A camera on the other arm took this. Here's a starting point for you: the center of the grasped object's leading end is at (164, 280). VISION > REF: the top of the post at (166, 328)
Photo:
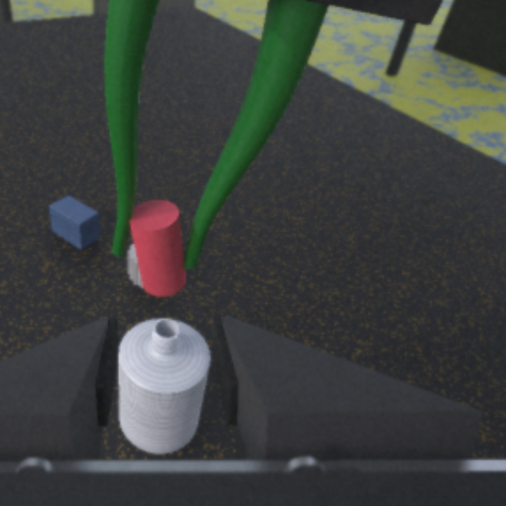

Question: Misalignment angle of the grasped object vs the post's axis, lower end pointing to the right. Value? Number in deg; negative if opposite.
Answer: 9

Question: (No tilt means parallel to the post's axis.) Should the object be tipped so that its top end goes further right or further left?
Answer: right

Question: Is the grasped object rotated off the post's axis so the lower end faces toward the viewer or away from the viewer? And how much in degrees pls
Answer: Away, 2 degrees

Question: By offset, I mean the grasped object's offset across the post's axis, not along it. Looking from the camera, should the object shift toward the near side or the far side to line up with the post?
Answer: Near side

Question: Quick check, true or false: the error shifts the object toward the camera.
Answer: False

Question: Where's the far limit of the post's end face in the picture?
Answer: (167, 318)

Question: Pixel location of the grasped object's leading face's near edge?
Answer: (162, 296)

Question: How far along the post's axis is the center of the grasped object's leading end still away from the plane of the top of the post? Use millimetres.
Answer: 24.4 mm

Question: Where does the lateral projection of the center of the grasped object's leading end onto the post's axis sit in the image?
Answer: (170, 286)
